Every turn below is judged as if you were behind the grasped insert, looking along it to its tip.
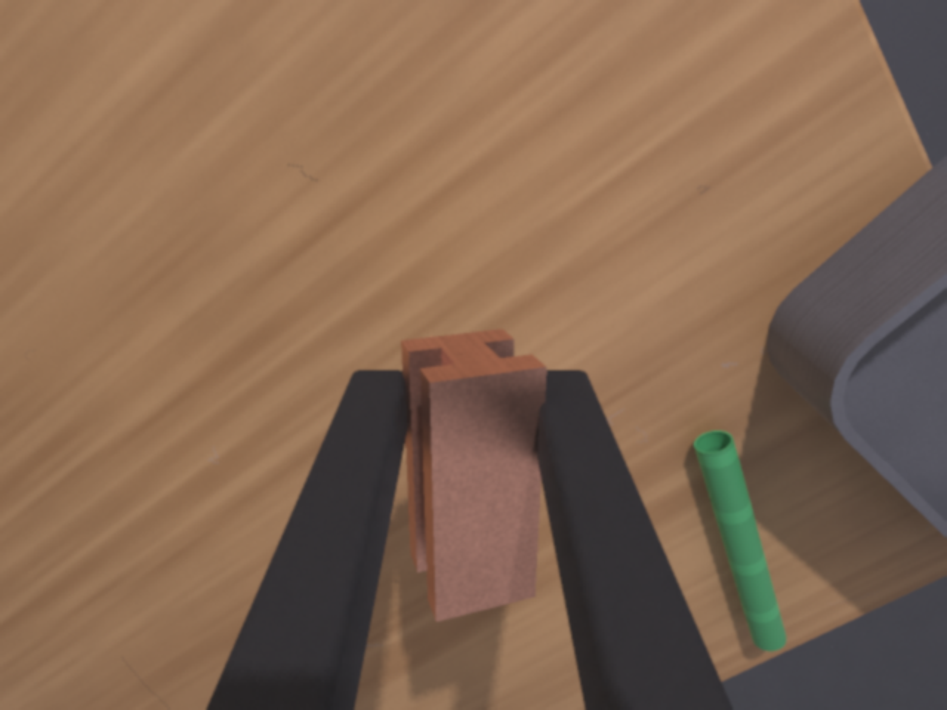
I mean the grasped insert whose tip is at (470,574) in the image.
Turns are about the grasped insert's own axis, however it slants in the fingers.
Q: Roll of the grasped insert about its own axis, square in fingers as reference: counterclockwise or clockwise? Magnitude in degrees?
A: Counterclockwise, 19 degrees
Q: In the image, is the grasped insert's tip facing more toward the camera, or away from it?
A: Away
